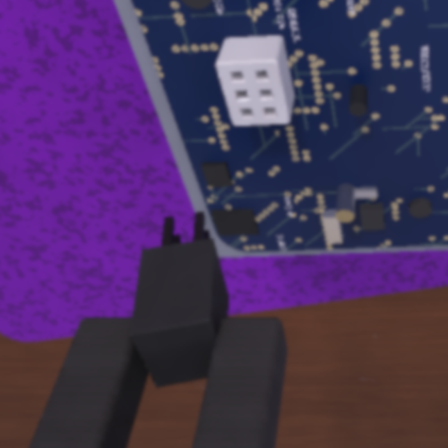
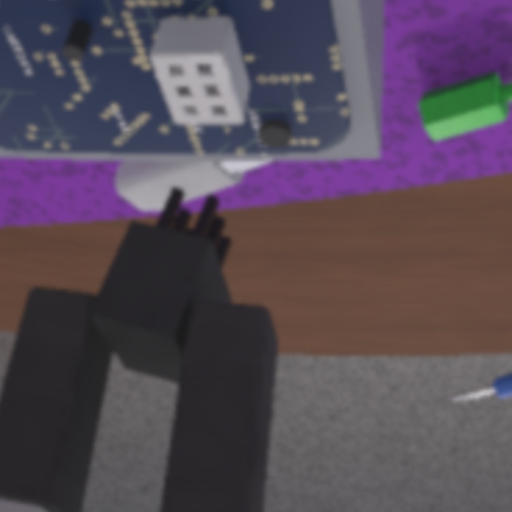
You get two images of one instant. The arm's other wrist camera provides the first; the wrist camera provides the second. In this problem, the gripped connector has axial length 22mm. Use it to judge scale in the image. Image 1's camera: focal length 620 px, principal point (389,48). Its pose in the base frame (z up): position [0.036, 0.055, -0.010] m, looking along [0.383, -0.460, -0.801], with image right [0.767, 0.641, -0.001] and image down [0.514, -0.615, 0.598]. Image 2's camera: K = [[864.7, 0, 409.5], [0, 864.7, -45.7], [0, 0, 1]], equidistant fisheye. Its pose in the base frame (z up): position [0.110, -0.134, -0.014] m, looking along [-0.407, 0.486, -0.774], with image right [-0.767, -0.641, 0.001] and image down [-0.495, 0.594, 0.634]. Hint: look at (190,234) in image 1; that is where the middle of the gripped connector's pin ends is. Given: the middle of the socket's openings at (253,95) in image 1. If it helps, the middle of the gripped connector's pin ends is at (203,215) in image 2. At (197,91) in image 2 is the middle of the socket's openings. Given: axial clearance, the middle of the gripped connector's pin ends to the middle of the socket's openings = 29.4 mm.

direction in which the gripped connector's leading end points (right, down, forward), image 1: [-0.19, -0.59, 0.79]
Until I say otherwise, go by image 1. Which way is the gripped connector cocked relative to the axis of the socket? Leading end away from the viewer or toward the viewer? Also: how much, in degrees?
4° away
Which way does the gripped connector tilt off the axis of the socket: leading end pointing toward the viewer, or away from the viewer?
away
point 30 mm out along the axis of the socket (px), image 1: (222,210)
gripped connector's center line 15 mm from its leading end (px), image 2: (165,307)
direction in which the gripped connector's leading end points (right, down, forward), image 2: [0.19, -0.62, 0.76]
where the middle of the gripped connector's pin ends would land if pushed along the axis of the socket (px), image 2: (232,61)
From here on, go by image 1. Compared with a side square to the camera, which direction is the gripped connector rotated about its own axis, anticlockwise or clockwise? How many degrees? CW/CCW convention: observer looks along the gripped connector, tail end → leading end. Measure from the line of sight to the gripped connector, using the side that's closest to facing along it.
13° anticlockwise
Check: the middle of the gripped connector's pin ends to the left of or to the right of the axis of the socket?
left
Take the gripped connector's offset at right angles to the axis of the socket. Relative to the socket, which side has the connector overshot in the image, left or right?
Left
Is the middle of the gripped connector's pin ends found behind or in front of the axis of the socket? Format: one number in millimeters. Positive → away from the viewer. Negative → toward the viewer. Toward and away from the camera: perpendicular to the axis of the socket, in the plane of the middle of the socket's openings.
+9.3
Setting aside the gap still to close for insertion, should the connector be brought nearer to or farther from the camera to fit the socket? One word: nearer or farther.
nearer
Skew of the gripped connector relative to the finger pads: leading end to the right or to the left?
left
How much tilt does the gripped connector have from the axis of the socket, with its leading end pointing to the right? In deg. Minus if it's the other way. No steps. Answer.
-11
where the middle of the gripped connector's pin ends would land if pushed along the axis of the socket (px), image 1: (225,120)
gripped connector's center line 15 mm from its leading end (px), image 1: (185,312)
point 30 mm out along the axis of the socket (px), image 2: (165,244)
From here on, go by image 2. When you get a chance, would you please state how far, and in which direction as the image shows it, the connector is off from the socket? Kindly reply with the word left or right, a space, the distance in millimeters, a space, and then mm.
right 4.5 mm
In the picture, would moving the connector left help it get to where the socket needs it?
Yes
